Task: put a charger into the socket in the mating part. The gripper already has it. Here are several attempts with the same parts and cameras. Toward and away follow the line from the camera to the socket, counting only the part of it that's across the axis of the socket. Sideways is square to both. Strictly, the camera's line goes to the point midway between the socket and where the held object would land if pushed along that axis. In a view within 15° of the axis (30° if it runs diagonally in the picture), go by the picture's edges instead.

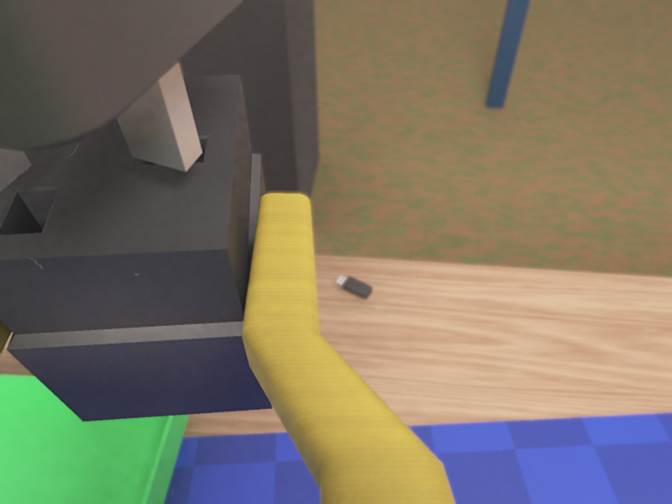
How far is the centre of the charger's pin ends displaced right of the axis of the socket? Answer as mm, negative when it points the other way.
0
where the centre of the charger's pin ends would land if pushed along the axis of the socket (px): (129, 167)

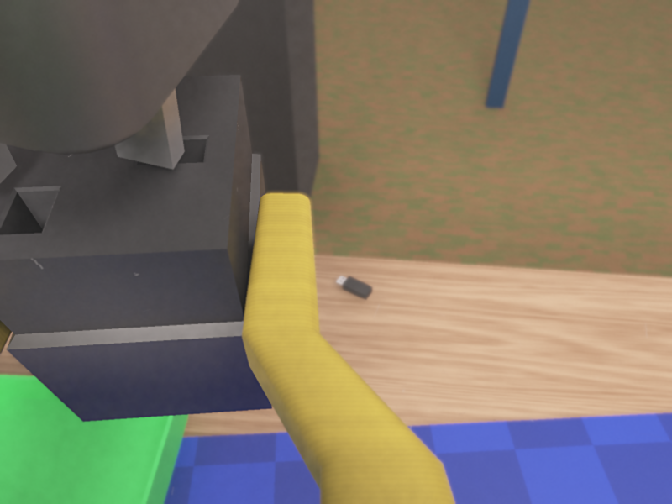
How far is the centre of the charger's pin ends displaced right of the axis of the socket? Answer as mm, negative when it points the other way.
-2
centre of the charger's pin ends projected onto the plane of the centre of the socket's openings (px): (104, 152)

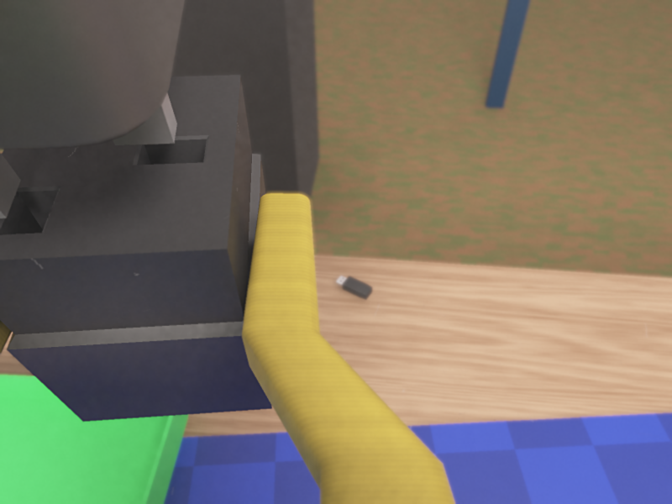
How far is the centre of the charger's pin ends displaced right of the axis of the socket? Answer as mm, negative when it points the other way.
-3
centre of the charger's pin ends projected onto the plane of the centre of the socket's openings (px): (99, 152)

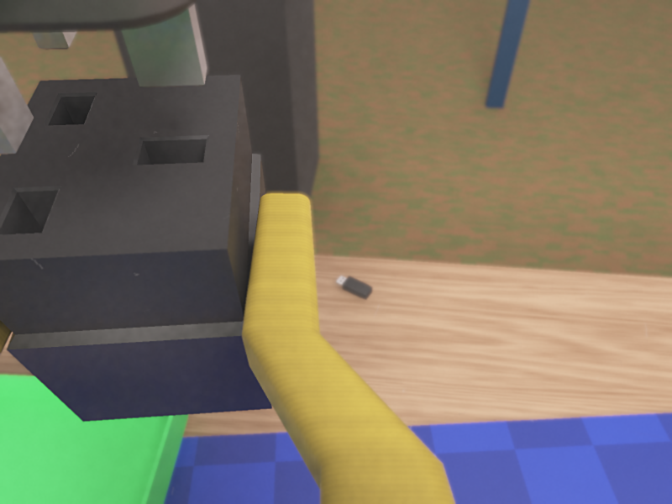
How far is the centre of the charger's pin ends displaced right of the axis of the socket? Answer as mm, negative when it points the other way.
3
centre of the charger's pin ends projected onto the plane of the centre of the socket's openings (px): (140, 150)
